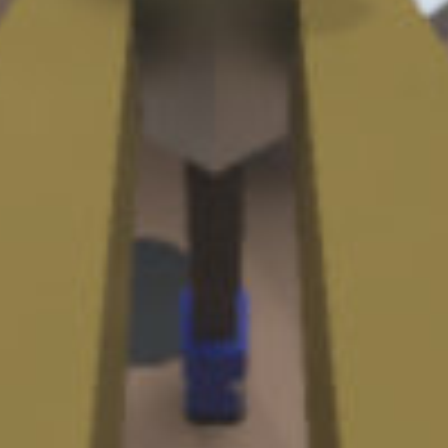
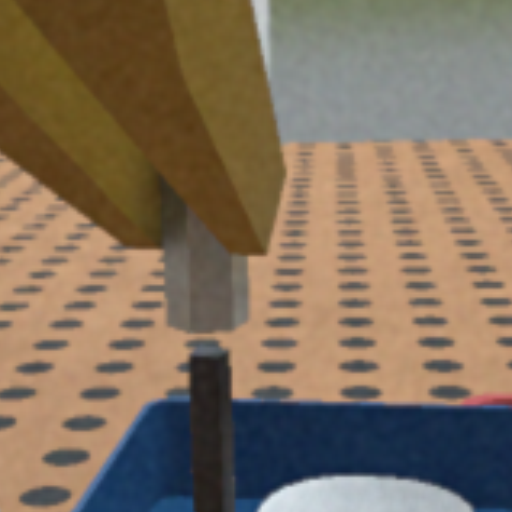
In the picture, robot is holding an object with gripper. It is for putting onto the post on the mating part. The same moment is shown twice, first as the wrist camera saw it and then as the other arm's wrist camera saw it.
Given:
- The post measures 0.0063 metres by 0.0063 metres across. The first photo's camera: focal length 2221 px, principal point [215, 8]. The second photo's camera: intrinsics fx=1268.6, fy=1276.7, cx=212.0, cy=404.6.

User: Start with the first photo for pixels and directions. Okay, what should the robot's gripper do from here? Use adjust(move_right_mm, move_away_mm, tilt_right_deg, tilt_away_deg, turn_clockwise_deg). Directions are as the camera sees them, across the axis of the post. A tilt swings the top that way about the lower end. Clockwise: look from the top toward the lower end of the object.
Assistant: adjust(0.0, 0.0, 0, 0, 0)
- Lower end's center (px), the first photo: [215, 97]
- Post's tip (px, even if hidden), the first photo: [215, 116]
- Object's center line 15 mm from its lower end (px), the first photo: [215, 41]
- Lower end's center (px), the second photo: [208, 323]
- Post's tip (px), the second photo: [209, 351]
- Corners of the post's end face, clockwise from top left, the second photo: [186, 354], [200, 345], [231, 348], [218, 357]
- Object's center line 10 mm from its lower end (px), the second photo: [206, 270]
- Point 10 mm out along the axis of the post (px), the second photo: [207, 299]
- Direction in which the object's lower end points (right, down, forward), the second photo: [0.03, 0.94, 0.33]
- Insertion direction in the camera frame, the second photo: [0.03, 0.94, 0.33]
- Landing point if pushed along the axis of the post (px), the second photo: [209, 351]
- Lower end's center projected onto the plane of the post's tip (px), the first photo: [215, 116]
